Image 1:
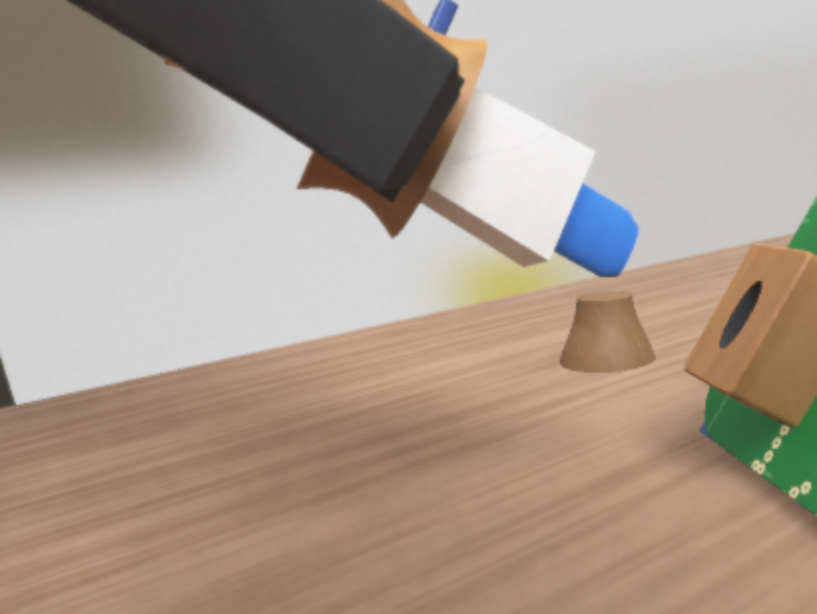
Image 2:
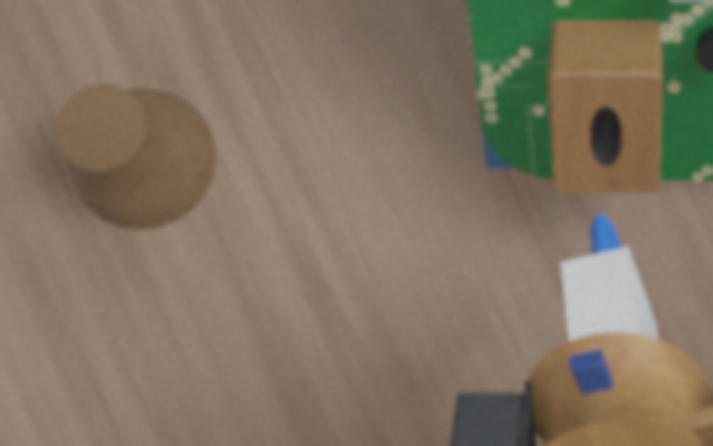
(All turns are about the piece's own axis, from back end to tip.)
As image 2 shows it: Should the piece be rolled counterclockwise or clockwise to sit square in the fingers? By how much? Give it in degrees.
15° clockwise
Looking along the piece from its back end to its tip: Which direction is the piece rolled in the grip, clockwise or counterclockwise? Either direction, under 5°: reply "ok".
Counterclockwise
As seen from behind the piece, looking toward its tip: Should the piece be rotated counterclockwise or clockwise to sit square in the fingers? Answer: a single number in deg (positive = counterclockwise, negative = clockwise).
-15
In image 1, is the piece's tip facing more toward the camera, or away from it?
Away
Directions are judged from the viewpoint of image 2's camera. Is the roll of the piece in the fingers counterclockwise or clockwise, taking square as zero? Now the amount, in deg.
15° counterclockwise
